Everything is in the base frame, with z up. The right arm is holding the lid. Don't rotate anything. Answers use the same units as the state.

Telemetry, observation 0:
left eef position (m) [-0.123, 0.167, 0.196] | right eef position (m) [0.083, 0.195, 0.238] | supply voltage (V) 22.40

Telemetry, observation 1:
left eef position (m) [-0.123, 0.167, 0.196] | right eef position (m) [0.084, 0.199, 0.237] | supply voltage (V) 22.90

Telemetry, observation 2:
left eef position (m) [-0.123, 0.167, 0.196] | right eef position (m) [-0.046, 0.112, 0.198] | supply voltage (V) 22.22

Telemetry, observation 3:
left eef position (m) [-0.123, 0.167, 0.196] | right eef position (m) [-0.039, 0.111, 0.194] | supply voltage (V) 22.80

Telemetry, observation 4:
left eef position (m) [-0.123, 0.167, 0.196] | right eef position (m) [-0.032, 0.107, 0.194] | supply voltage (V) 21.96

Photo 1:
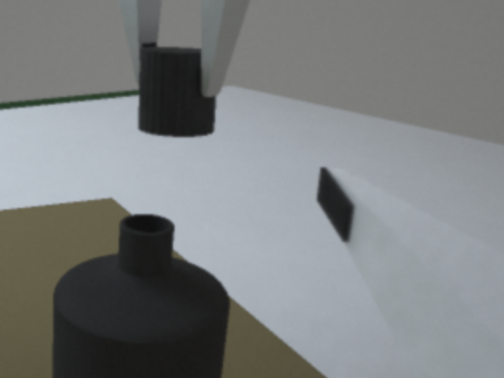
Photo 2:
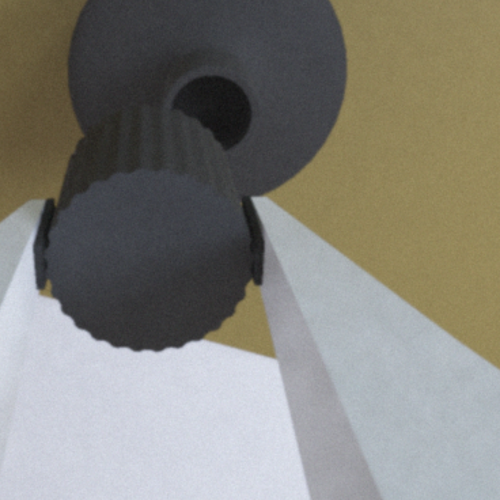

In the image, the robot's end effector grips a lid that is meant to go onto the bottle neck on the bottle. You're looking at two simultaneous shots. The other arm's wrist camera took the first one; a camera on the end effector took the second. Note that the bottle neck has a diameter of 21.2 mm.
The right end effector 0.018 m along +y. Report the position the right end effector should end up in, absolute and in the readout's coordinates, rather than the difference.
[-0.032, 0.125, 0.194]
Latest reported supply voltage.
21.96 V
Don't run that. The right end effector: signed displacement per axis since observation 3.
[0.007, -0.004, 0.000]
